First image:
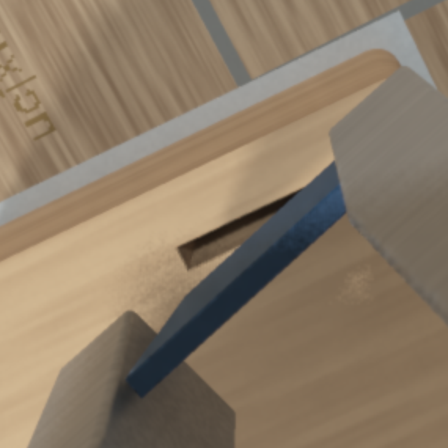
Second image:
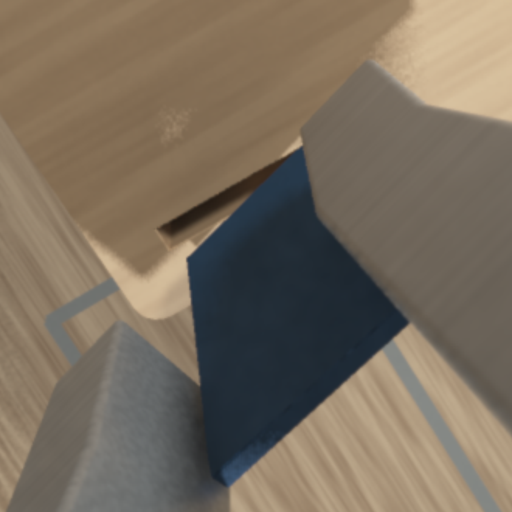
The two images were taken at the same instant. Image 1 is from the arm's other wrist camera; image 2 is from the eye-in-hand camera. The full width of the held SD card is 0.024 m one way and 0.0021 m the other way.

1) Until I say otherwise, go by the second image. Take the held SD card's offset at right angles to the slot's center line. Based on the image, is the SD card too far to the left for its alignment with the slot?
No
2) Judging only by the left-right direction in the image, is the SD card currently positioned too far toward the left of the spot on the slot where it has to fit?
No
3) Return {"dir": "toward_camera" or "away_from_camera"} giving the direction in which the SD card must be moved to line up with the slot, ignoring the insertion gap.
{"dir": "away_from_camera"}
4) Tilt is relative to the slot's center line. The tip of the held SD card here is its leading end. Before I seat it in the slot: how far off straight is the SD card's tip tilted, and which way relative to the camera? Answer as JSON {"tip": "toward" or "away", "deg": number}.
{"tip": "toward", "deg": 8.8}
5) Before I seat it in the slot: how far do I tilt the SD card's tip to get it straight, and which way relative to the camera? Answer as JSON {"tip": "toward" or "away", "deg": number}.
{"tip": "away", "deg": 8.8}
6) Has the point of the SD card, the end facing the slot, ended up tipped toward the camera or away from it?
Toward the camera
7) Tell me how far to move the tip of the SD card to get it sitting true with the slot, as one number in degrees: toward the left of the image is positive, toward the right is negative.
-3.2°
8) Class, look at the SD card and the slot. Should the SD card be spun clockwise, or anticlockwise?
clockwise
